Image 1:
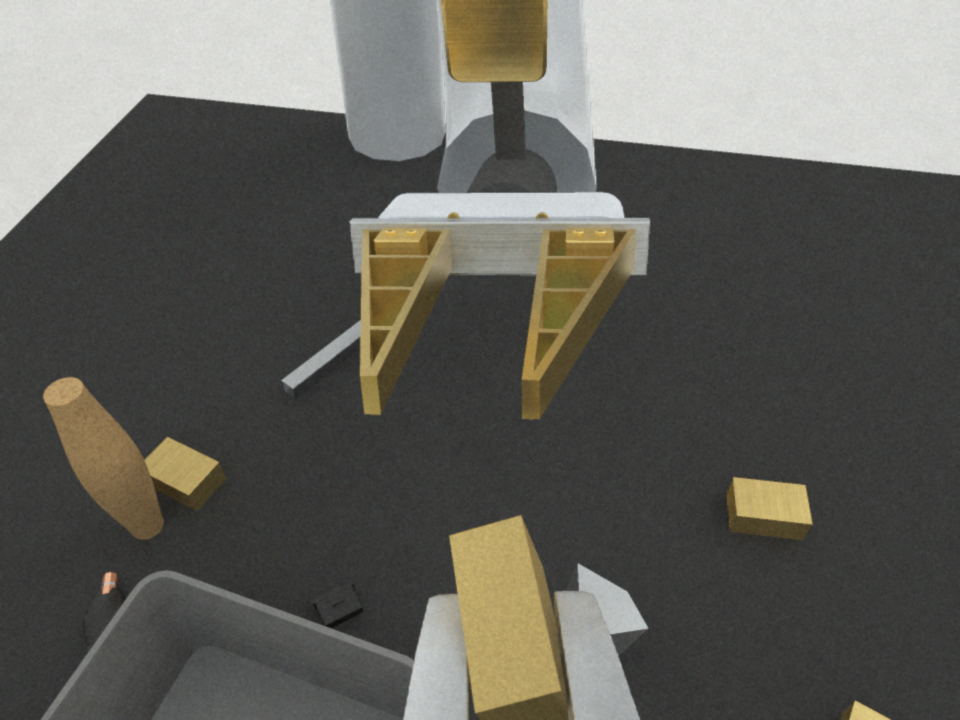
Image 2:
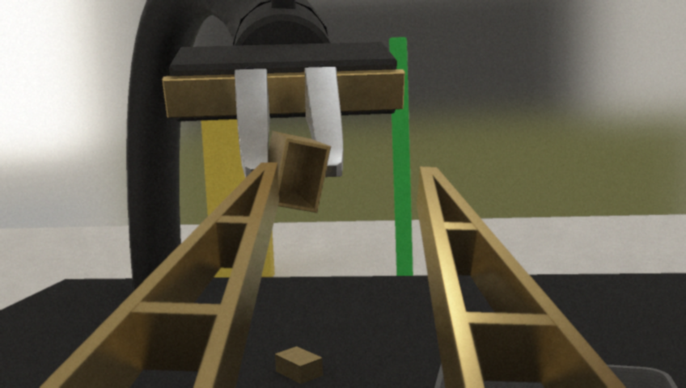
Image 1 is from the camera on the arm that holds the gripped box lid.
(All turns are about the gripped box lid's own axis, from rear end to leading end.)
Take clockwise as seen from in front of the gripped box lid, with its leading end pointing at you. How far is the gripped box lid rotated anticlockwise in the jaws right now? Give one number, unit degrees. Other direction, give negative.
-14.2
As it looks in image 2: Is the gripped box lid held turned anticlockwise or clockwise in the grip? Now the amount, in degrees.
Clockwise, 14.2°
